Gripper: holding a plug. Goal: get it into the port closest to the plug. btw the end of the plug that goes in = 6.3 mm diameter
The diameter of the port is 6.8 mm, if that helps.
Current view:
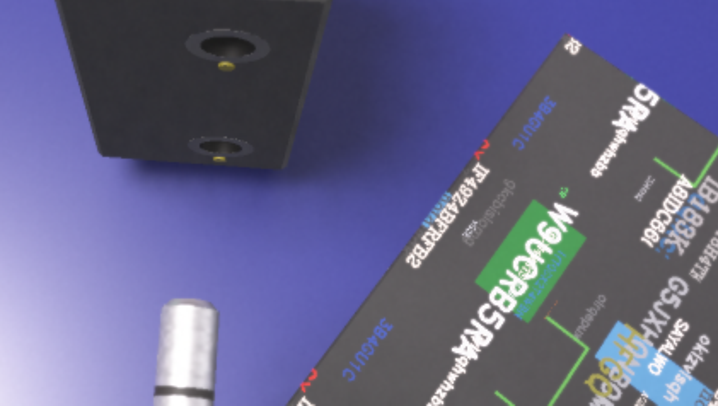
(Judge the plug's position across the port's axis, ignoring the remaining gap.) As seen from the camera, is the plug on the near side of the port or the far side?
near
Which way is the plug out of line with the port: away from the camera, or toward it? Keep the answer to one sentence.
It is out of line toward the camera.
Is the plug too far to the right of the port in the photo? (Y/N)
N
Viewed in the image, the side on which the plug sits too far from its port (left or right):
Left
